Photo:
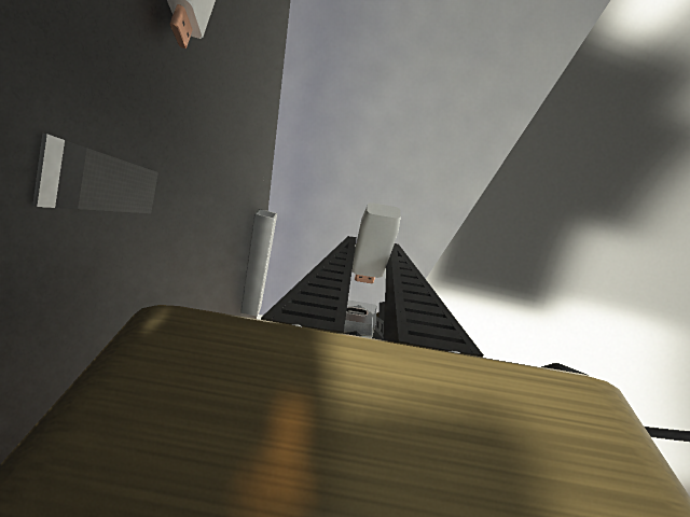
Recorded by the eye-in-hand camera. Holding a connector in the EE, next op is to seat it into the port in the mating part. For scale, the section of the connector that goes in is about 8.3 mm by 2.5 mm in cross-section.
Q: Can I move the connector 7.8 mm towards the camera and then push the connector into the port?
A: Not yet. Tilt the connector's rear end 2 degrees left and 4 degrees away from the camera, pivoting on its tip. Twist it 2 degrees clockwise, as seen from its rear end. Then make that move, and guide it straight in.
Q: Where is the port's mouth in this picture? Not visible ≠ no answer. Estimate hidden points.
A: [356, 311]
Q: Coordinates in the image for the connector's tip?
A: [363, 280]
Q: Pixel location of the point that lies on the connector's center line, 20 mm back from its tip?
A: [373, 245]
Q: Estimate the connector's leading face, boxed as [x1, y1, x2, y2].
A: [354, 277, 373, 284]
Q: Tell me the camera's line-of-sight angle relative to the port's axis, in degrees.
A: 40
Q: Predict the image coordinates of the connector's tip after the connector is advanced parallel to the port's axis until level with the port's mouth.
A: [360, 298]
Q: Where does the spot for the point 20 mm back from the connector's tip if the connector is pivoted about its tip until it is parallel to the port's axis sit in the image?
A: [372, 243]
